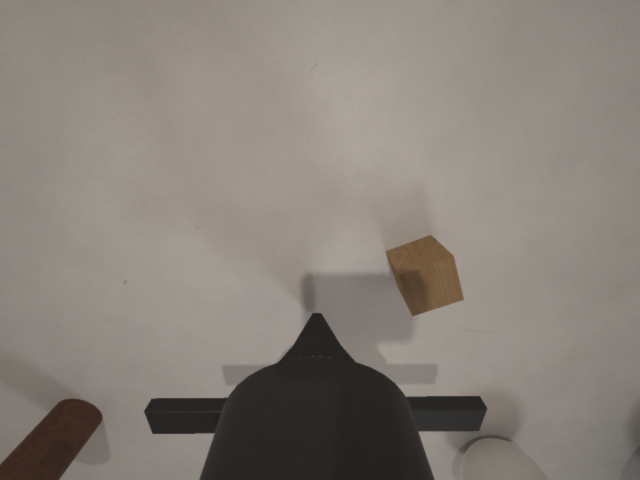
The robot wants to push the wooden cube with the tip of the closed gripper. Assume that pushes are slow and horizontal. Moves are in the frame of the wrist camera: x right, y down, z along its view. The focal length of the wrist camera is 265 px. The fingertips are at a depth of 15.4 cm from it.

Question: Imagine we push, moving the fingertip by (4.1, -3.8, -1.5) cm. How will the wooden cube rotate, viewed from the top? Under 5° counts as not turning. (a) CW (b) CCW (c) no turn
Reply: a

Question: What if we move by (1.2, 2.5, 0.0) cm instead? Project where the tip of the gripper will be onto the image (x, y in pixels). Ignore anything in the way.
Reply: (337, 364)

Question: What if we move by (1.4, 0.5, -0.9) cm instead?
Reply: (341, 336)
